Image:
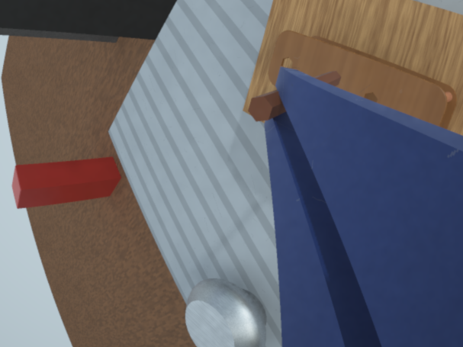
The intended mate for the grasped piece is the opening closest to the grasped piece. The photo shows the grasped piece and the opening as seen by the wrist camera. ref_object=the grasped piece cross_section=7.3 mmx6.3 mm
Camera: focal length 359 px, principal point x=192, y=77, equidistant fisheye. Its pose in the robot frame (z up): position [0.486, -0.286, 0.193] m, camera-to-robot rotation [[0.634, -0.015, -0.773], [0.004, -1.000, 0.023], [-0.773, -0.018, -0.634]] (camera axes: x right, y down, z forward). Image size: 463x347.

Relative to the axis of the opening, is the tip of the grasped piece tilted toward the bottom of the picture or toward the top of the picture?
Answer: Up
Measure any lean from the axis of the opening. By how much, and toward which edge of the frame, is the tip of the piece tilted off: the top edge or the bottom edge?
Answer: 7° toward the top edge
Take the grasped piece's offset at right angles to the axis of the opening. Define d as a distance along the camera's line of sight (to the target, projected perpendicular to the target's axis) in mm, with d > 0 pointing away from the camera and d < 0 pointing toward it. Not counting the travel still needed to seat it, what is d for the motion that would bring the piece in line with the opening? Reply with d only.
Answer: -10.9
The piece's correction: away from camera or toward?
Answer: Toward the camera.
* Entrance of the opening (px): x=370, y=100
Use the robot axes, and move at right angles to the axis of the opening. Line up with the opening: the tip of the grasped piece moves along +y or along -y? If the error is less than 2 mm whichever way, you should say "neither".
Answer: -y
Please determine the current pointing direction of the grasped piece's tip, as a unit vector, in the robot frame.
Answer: [-0.23, 0.12, -0.97]
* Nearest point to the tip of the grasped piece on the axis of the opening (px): x=355, y=101
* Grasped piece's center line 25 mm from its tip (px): x=317, y=85
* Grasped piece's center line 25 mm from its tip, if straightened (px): x=303, y=77
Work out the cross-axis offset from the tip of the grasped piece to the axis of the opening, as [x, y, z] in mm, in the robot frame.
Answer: [11.2, -10.2, 0.0]
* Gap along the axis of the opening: 16.3 mm
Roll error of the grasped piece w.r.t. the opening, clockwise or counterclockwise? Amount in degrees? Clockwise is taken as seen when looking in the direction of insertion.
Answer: Clockwise, 1°
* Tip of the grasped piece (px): x=333, y=78
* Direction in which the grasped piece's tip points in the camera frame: [0.60, -0.10, 0.79]
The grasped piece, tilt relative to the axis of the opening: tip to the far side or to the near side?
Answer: Far side
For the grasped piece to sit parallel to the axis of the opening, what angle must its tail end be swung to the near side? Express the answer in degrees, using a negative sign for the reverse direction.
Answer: -13
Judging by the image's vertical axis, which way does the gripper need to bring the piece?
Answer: Down
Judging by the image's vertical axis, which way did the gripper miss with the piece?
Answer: Up
